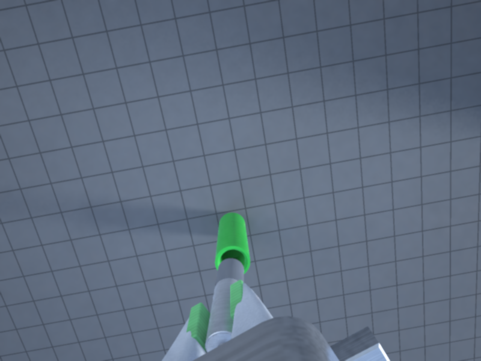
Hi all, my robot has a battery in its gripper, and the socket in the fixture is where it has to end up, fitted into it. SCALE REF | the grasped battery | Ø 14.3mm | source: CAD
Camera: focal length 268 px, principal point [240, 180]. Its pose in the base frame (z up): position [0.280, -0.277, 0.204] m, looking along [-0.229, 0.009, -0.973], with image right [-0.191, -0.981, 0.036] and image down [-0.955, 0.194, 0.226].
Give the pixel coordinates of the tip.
[231, 269]

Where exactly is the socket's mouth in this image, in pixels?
[232, 262]

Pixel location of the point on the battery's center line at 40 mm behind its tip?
[226, 326]

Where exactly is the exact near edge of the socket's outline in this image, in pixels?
[232, 250]

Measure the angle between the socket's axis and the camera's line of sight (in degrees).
30.0°

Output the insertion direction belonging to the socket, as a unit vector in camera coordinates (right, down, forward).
[-0.04, -0.23, 0.97]

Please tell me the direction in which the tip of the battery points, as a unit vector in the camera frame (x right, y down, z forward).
[0.02, -0.26, 0.96]

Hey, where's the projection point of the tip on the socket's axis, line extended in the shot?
[232, 273]

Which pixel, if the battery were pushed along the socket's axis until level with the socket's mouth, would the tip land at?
[230, 258]

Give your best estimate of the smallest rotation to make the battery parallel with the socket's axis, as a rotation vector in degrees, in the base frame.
[3, 2, 0]

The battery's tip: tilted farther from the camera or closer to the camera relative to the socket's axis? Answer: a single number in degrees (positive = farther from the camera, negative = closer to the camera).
-2.1

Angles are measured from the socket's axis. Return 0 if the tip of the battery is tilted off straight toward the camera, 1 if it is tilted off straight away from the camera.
0

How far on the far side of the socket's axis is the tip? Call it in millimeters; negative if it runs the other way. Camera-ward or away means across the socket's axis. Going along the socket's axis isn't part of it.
-3

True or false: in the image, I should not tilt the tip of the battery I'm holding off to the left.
False

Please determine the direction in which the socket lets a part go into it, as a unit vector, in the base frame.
[0.00, 0.00, -1.00]

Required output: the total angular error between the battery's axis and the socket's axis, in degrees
3.7°
